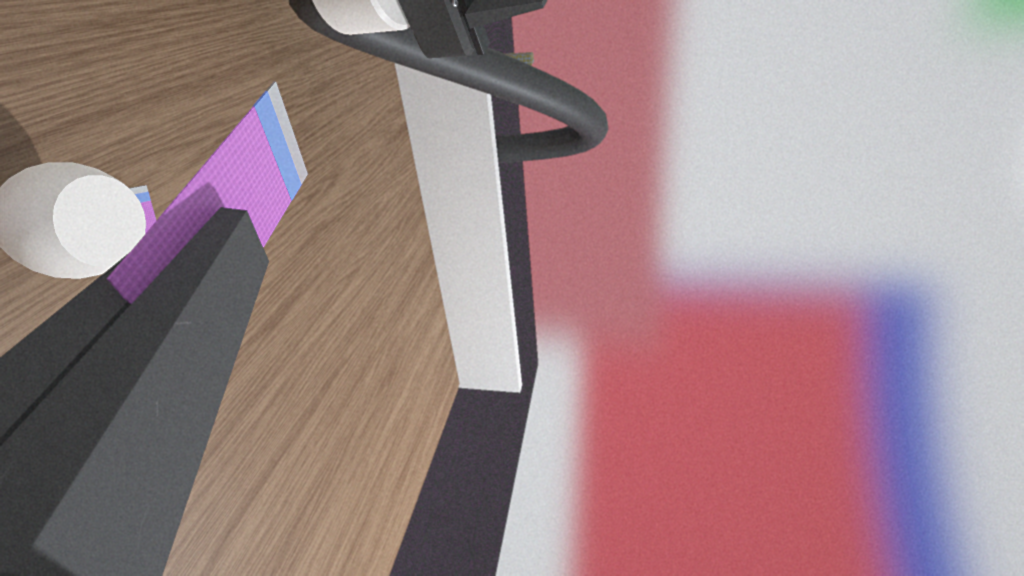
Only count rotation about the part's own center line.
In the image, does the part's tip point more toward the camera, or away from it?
away
